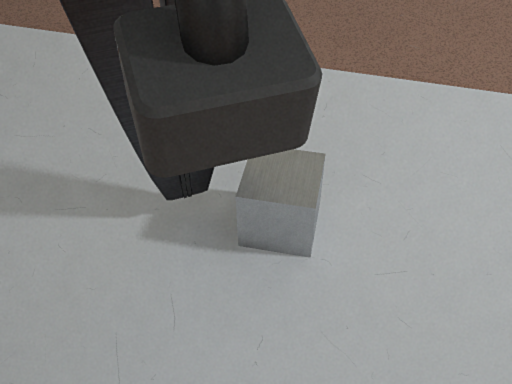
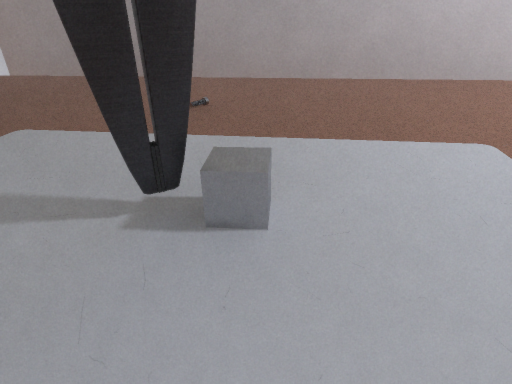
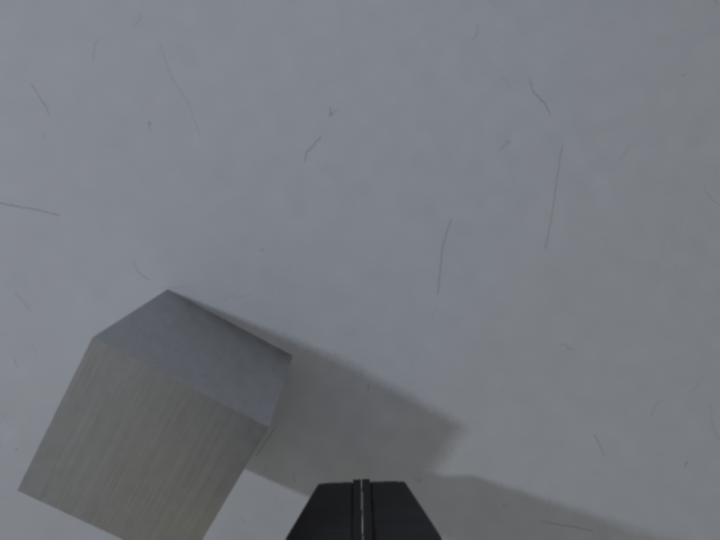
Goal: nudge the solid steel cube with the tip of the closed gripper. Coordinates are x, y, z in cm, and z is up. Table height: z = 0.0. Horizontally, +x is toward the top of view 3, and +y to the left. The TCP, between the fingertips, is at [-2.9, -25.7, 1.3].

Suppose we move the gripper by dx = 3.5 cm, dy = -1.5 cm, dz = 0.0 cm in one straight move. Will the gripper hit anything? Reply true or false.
false
